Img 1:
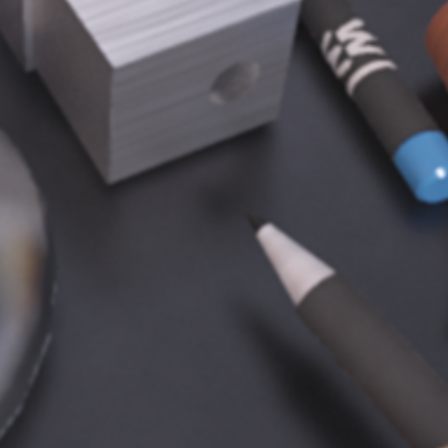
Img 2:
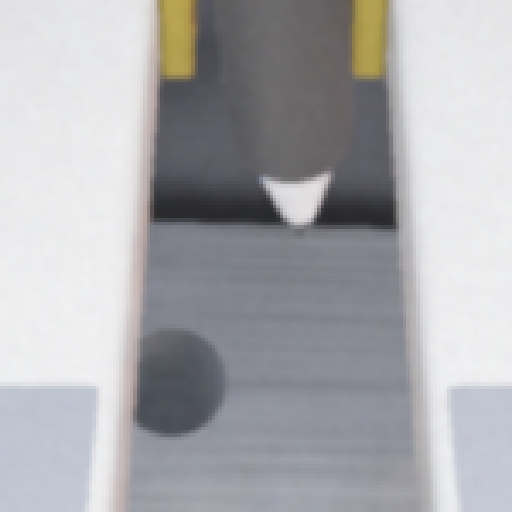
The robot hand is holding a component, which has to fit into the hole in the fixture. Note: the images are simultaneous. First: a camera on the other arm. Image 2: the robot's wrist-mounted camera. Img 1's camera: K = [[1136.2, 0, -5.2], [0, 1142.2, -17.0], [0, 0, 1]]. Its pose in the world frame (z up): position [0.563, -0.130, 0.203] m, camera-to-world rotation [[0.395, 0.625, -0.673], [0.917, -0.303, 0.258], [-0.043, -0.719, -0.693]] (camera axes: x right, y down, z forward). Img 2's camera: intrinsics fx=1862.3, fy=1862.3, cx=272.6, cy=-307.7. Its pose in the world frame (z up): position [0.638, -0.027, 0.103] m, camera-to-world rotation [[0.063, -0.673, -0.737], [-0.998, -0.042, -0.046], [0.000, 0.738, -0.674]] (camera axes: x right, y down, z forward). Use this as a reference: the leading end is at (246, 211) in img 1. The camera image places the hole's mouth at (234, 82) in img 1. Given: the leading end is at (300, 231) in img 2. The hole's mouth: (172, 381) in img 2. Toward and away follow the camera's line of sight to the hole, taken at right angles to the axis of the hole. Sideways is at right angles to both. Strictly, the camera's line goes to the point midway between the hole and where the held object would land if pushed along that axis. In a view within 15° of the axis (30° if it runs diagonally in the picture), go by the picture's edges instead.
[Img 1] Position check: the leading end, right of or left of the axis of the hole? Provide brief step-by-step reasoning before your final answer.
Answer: Leading end at (246, 211), hole at (234, 82)
Gap along the axis ≈ 25.4 mm
Pushed straight in, it lands at (181, 118)
Its miss has a component of 64.7 px left
Scale that way ≈ 4.79 px/mm
Offset = 64.7 / 4.79 = 13.5 mm
Final answer: left
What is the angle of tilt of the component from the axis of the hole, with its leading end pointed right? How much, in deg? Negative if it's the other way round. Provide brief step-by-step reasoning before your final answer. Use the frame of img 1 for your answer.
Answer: Leading end at (246, 211)
50 mm back along its center line: (437, 426)
If it were straight, that would be at (411, 441)
The difference has a component of 30.0 px right
At about 6.04 px/mm, that's 30.0 / 6.04 = 5.0 mm
Its back end leans asin(5.0 / 50) = 6° that way, so its leading end points left
Final answer: -6
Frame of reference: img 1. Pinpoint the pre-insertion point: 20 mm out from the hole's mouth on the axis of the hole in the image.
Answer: (288, 151)
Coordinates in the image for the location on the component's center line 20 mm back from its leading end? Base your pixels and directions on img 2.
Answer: (292, 134)
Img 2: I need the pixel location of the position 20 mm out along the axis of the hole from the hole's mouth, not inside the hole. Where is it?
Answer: (176, 303)
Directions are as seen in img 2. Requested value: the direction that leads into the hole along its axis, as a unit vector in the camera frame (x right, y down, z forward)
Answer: [-0.06, 0.67, 0.74]
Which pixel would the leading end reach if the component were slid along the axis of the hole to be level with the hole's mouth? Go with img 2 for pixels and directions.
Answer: (284, 336)
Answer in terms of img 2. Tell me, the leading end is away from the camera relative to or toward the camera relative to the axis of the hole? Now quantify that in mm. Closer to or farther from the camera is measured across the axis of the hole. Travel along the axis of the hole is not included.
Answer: 6.6 mm away
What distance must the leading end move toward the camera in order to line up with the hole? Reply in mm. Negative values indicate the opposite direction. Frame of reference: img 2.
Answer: 6.6
